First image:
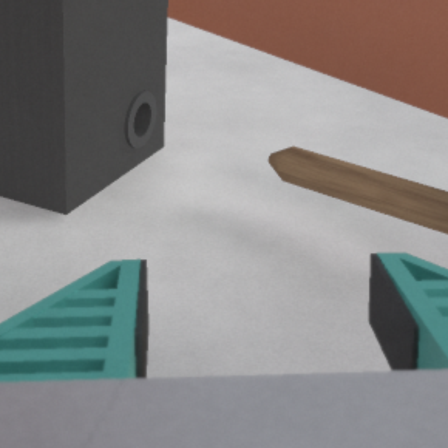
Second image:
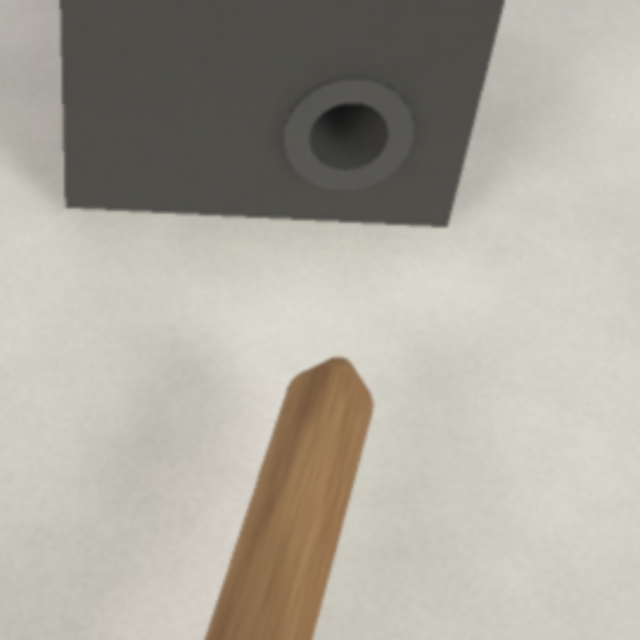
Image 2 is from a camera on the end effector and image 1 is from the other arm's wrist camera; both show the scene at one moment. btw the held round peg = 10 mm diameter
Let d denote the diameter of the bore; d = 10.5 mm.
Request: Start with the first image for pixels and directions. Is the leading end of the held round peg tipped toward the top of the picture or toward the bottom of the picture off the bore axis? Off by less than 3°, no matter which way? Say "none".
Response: Up

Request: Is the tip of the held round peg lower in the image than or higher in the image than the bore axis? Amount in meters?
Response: 0.0027 m lower

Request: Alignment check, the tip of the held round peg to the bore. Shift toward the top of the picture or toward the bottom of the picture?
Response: Up

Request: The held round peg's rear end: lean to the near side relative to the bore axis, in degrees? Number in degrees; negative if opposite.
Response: 13

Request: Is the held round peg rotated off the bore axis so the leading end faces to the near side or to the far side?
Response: Far side

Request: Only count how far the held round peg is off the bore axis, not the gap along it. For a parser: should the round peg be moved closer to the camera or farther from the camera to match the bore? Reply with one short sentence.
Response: It should be moved farther from the camera.
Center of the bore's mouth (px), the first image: [142, 119]
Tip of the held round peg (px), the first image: [271, 158]
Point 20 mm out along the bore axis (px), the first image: [203, 133]
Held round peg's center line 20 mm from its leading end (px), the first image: [334, 177]
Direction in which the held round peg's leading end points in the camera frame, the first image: [-0.77, -0.24, 0.59]
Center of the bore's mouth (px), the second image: [348, 137]
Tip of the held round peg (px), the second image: [339, 367]
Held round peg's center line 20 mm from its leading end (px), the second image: [303, 487]
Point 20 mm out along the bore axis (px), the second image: [353, 232]
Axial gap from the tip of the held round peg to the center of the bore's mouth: 0.0421 m
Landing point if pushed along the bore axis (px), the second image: [330, 149]
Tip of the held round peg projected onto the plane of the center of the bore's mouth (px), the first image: [138, 128]

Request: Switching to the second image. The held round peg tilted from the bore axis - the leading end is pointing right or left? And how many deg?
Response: 12° right

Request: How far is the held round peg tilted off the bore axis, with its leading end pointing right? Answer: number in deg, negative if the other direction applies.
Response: 12

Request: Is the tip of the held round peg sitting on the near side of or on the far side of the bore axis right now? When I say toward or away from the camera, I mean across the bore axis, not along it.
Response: Far side

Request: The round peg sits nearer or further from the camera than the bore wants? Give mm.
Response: Further, 1.6 mm.
